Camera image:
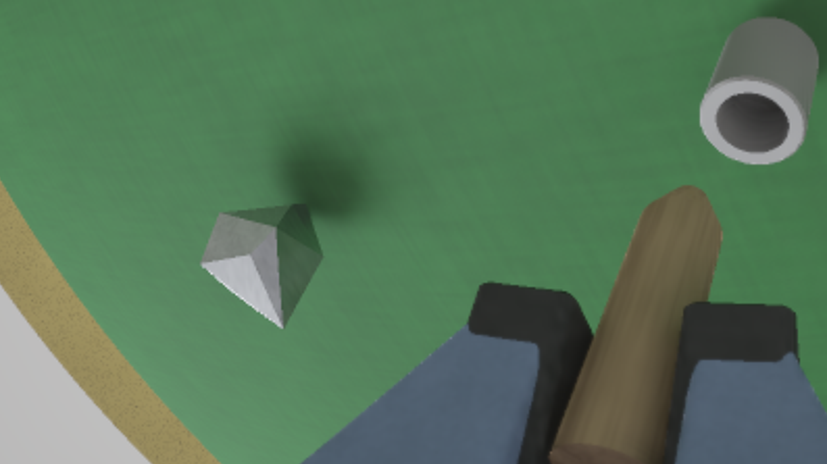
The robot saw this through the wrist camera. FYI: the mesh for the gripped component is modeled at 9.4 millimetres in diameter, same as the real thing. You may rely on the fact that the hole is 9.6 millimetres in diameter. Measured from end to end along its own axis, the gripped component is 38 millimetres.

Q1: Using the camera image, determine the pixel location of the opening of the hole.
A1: (752, 123)
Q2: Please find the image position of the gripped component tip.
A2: (690, 199)
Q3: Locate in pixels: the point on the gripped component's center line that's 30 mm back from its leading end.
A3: (627, 402)
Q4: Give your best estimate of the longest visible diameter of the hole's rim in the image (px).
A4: 75 px
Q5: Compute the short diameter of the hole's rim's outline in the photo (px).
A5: 59 px
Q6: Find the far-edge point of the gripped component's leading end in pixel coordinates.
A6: (686, 212)
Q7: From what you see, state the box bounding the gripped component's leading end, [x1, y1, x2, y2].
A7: [672, 185, 708, 213]
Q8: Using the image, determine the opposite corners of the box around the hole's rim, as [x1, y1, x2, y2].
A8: [715, 92, 789, 153]
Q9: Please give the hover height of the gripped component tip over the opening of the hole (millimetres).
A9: 14.2 mm
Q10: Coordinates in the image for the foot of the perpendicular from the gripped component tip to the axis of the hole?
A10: (731, 195)
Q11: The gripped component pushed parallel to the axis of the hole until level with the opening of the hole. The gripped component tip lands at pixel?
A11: (715, 129)
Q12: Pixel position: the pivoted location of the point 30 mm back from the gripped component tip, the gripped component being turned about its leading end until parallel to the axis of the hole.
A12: (617, 409)
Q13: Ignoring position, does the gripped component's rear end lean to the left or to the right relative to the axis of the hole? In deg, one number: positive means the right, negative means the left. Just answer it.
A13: 1
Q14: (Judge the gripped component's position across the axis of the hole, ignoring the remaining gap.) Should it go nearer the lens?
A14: Yes
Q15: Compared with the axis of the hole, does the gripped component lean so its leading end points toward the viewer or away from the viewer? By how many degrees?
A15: Away, 3 degrees
